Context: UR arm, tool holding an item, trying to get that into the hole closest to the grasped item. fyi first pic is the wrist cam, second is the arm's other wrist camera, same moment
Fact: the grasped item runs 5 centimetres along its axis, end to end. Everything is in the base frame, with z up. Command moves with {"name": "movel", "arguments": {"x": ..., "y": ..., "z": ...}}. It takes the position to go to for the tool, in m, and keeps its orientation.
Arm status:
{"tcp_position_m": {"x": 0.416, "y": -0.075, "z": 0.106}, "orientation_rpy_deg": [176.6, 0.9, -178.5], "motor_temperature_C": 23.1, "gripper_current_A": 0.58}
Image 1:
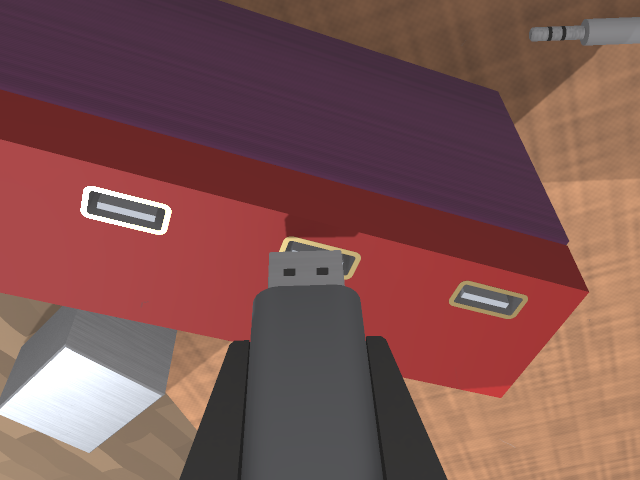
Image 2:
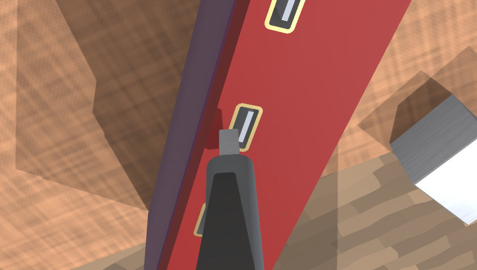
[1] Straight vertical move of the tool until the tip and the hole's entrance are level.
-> {"name": "movel", "arguments": {"x": 0.416, "y": -0.075, "z": 0.101}}

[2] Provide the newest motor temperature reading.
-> 23.1 C
